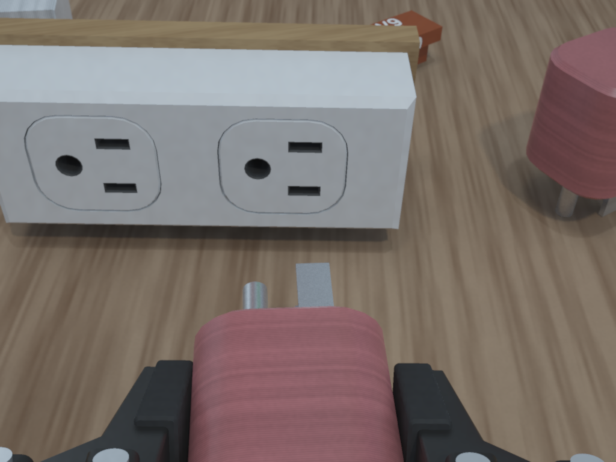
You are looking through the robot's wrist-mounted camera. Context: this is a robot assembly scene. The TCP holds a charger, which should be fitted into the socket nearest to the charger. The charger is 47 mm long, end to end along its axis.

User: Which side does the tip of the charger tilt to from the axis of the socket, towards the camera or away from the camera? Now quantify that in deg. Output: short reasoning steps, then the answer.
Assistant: Tip at (285, 286)
30 mm back along its center line: (292, 424)
If it were straight, that would be at (281, 416)
The difference has a component of 7.8 px away from the camera
At about 3.49 px/mm, that's 7.8 / 3.49 = 2.2 mm
Its back end leans asin(2.2 / 30) = 4° that way, so its tip points towards the camera
Answer: towards, 4 degrees
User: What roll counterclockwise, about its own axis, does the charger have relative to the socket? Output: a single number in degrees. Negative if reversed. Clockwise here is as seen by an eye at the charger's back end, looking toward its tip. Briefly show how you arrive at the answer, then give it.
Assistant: Across its tip, its midline runs from (243, 288) to (326, 285)
Matched to the socket, that would run from (243, 288) to (326, 285)
So it's rolled about 0°
Answer: 0
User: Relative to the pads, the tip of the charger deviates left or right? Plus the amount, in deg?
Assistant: left, 4 degrees
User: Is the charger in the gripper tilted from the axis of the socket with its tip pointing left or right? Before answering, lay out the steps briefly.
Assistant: Tip at (285, 286)
30 mm back along its center line: (292, 424)
If it were straight, that would be at (281, 416)
The difference has a component of 11.7 px right
At about 6.0 px/mm, that's 11.7 / 6.0 = 2.0 mm
Its back end leans asin(2.0 / 30) = 4° that way, so its tip points left
Answer: left
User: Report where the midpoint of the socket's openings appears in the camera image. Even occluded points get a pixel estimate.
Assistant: (282, 169)
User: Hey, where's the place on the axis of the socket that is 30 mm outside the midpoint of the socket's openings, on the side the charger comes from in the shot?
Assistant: (279, 257)
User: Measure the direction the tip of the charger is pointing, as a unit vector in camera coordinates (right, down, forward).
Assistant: [-0.06, -0.72, 0.69]
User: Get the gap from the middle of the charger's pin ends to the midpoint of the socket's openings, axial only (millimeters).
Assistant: 38.2 mm
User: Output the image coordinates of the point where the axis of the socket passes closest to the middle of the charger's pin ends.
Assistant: (278, 286)
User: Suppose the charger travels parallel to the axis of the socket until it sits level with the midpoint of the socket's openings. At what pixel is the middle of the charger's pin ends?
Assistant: (288, 169)
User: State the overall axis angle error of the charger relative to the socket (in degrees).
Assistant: 6 degrees
